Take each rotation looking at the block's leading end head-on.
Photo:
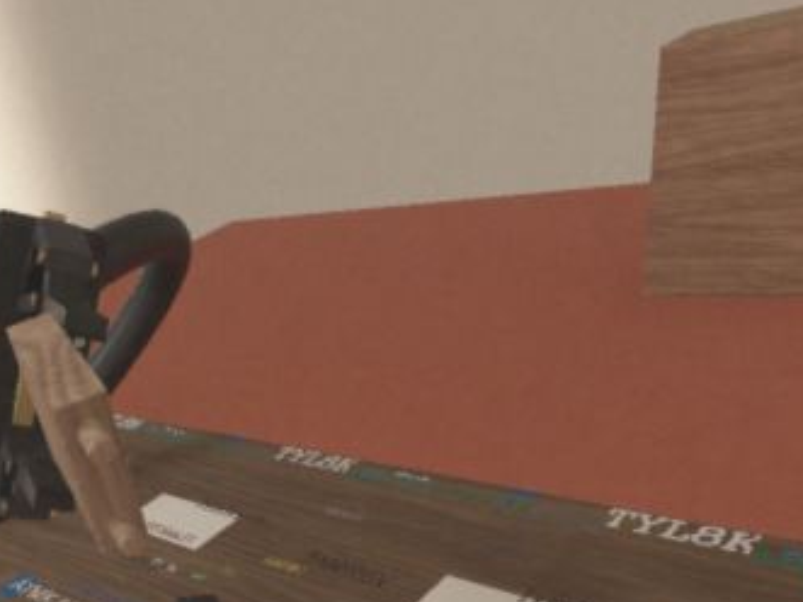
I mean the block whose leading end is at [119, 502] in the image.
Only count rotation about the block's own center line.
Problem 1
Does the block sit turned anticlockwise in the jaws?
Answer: Yes

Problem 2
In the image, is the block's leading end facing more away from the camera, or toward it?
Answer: Toward
